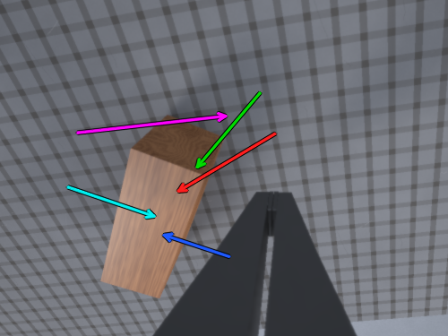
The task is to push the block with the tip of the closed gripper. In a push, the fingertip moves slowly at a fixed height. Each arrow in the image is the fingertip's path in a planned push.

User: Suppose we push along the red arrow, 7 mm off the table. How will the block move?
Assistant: It slides, and turns counterclockwise by about 25° (seen from above).
